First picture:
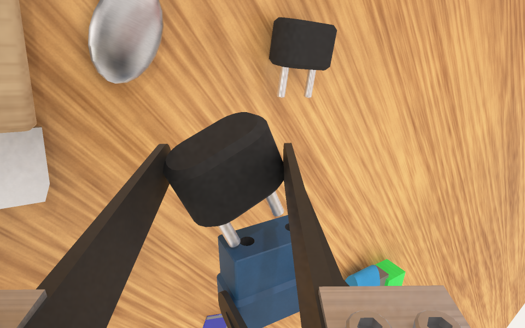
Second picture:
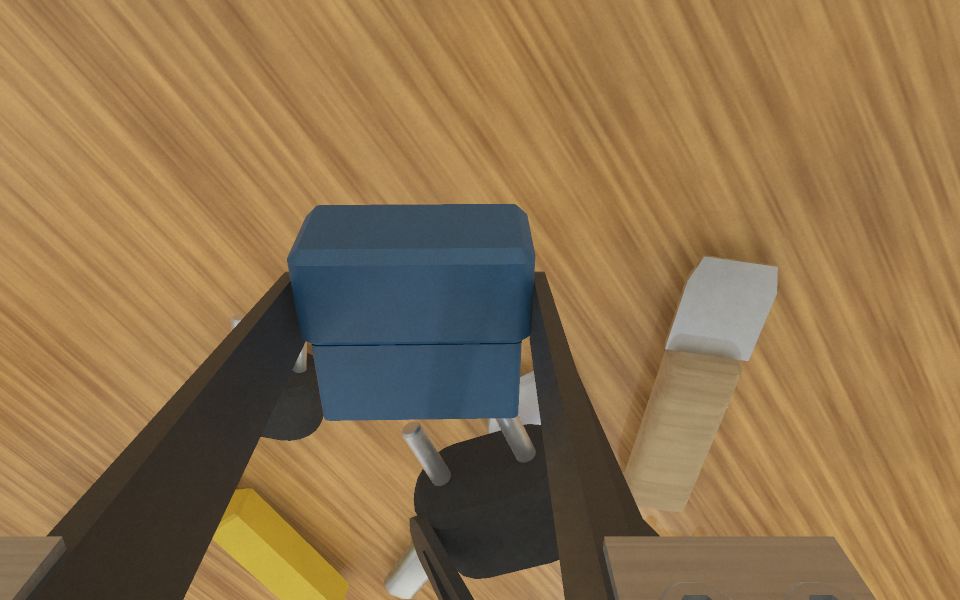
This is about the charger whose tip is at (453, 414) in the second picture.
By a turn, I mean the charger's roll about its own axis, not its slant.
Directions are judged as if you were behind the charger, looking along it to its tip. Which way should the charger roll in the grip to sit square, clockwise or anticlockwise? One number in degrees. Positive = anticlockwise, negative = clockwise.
-29
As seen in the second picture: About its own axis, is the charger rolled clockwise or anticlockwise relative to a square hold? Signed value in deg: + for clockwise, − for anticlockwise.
29
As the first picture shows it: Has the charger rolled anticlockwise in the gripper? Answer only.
Yes
